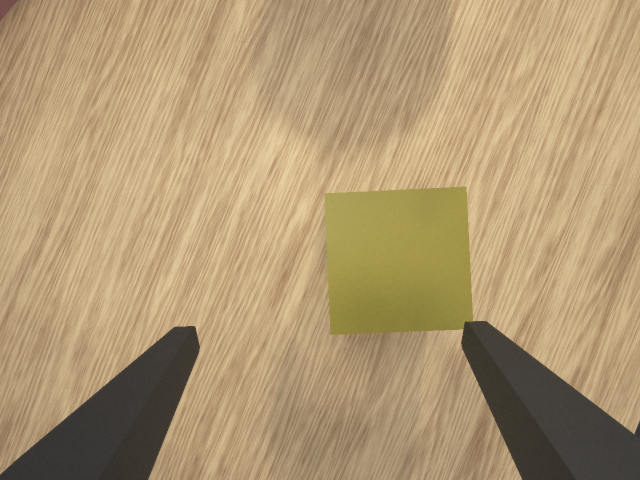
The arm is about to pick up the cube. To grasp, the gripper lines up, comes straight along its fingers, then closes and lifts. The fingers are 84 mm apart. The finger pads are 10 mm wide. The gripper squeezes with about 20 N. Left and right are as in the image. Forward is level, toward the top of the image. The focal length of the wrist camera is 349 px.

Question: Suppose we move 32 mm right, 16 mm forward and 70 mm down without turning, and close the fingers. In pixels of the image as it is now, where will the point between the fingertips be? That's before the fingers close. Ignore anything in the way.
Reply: (390, 267)

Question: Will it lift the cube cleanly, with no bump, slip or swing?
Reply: Yes.

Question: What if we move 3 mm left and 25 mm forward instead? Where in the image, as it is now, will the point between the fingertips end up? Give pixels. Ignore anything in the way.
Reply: (320, 256)

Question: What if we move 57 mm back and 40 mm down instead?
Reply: (328, 444)

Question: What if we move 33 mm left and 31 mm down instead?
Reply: (247, 314)

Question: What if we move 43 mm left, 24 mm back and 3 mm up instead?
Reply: (189, 413)

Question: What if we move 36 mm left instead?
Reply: (215, 333)

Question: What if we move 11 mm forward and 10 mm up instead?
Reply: (329, 305)

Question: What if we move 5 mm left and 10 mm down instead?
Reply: (313, 327)
